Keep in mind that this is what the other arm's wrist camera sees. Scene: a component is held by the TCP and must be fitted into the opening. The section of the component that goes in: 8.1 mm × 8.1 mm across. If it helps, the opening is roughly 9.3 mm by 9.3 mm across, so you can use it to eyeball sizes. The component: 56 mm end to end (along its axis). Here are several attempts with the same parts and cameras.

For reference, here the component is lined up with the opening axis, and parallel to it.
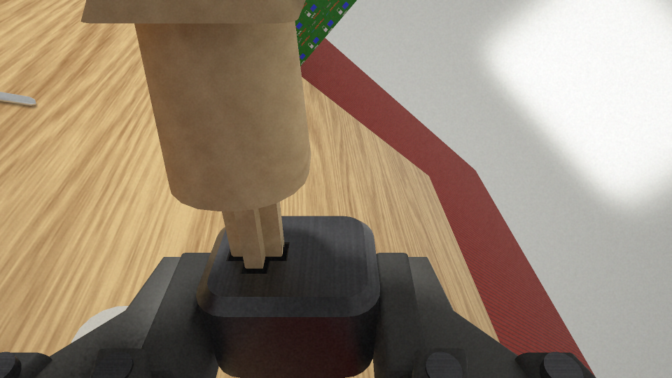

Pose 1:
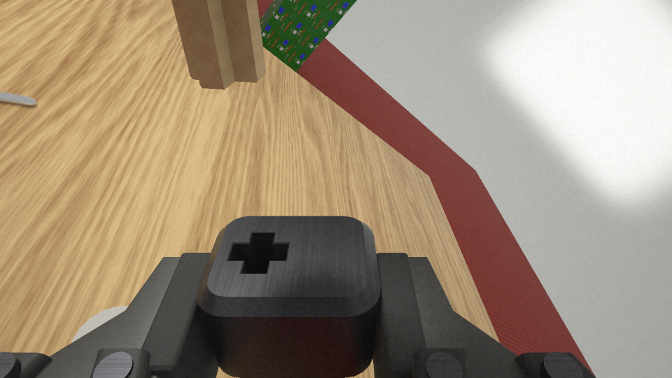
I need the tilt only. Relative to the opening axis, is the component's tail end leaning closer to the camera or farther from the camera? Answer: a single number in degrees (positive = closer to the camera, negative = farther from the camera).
-1
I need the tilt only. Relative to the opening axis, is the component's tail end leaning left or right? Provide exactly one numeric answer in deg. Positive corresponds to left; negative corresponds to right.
1
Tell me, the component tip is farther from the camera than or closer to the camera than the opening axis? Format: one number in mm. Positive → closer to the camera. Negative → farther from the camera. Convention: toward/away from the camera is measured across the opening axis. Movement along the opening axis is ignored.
1
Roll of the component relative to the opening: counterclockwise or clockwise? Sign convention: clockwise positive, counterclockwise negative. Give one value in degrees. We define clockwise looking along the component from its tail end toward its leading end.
12

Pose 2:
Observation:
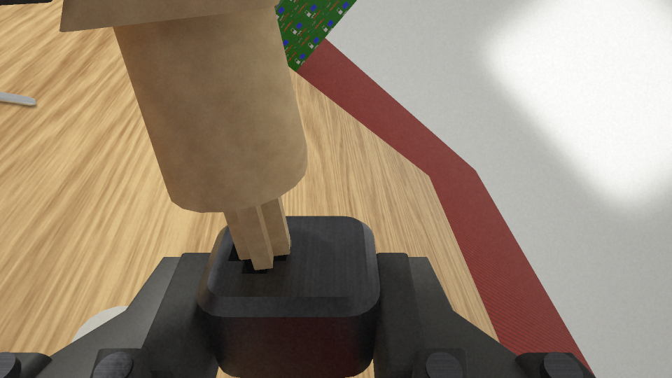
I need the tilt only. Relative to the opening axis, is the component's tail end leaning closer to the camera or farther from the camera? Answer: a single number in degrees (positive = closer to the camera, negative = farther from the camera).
-2
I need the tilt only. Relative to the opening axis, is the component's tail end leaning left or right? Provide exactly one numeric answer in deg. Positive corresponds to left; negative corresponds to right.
5
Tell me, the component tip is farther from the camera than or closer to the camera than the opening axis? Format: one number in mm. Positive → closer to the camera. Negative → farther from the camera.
1
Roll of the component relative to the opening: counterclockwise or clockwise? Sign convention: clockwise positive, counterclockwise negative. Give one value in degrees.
-4

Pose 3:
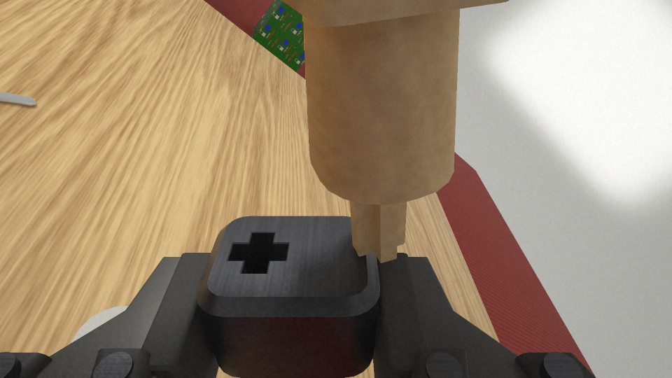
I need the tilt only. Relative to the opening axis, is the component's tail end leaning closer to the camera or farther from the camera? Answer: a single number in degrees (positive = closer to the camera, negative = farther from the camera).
0
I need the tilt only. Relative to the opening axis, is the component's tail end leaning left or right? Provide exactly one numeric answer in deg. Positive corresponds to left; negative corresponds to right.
4
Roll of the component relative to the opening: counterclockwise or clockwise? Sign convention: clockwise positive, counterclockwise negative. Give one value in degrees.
-18

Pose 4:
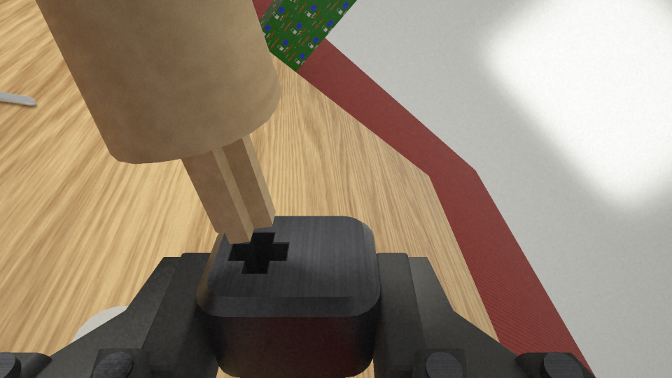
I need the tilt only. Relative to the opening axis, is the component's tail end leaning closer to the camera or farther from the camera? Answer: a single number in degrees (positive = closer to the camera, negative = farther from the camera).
-3
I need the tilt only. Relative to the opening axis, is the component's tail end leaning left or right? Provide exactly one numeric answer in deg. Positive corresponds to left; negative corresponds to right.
9
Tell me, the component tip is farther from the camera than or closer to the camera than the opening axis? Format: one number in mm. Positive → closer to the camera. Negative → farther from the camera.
4
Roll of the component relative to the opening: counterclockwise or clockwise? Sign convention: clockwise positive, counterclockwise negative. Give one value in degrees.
1

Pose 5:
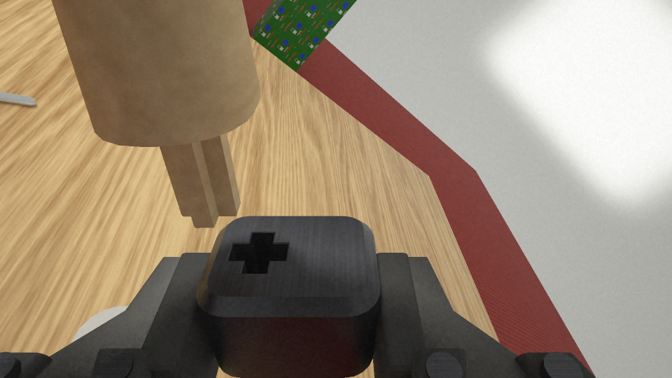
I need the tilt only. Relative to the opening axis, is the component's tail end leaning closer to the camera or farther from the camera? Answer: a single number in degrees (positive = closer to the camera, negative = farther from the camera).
0
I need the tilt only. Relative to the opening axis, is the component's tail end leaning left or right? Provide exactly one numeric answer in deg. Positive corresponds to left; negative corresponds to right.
1
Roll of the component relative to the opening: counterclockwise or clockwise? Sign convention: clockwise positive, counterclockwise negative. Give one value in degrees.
0

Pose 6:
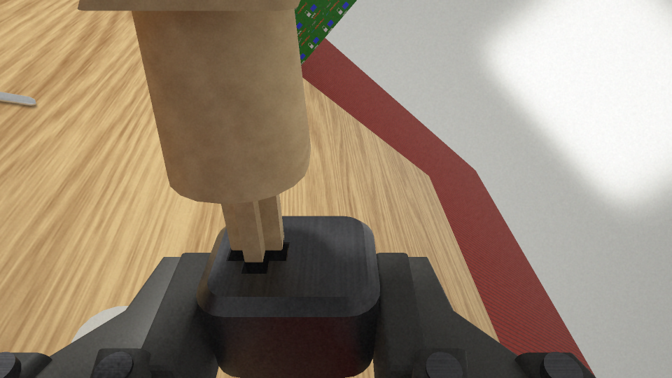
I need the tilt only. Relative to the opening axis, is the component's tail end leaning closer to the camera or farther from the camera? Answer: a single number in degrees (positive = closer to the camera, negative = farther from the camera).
0
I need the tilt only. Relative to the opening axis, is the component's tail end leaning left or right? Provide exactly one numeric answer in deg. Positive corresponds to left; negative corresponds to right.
0
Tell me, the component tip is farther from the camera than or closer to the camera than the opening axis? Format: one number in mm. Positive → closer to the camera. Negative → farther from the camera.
0
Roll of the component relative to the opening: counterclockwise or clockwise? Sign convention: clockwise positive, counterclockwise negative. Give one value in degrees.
0

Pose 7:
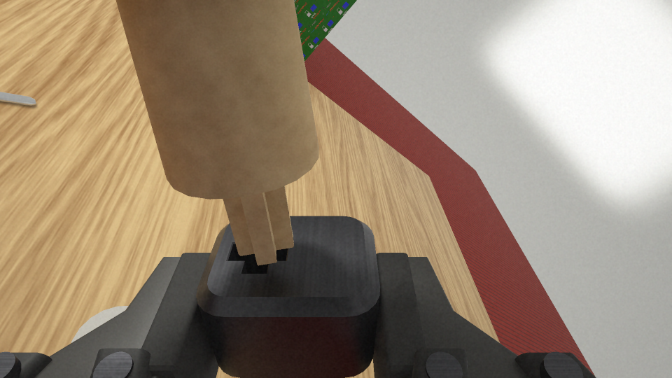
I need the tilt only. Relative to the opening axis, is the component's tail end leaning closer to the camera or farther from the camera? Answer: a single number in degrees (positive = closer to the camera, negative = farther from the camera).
-1
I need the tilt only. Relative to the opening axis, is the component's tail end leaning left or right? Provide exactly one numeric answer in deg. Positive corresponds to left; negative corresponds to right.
3
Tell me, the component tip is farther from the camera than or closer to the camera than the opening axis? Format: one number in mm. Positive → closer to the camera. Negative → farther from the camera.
3
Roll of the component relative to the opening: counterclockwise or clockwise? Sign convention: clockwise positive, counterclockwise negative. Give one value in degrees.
-10
